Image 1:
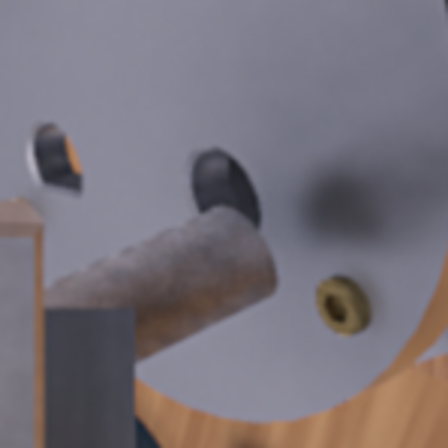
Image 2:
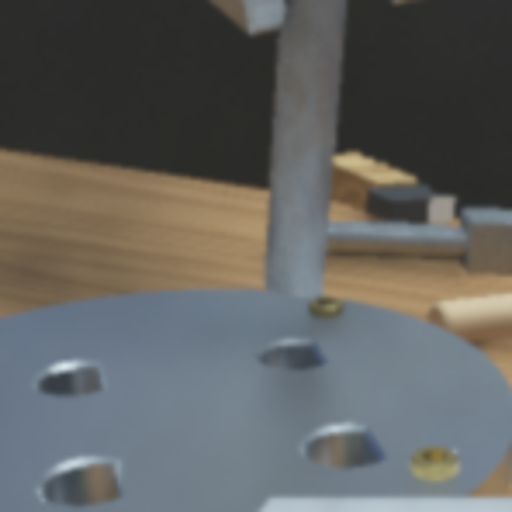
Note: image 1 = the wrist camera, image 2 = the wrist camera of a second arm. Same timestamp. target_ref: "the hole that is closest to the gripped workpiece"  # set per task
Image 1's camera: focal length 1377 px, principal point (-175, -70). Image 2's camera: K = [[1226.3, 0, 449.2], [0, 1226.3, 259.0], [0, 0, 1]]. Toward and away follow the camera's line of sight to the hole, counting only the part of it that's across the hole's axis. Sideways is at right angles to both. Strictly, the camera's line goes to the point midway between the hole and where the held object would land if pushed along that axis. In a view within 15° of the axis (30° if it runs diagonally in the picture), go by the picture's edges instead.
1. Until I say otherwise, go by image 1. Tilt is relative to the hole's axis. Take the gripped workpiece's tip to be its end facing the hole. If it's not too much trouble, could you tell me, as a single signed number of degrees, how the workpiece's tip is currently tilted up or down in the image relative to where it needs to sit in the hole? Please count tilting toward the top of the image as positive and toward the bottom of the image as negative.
+4°
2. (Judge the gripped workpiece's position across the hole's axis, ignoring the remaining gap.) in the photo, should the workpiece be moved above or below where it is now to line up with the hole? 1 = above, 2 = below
1
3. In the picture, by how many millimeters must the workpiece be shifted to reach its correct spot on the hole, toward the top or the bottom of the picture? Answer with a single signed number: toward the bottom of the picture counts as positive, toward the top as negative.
-7.1 mm
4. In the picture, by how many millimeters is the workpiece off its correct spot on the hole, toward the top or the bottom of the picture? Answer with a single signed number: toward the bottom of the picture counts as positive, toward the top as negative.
+7.1 mm
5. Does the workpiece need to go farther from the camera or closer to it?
Farther from the camera, by 9.6 mm.
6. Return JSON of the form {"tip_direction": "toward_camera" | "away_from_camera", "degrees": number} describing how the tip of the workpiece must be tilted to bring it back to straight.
{"tip_direction": "away_from_camera", "degrees": 4}
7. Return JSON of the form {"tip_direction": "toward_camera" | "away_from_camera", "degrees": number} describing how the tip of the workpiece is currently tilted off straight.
{"tip_direction": "toward_camera", "degrees": 4}
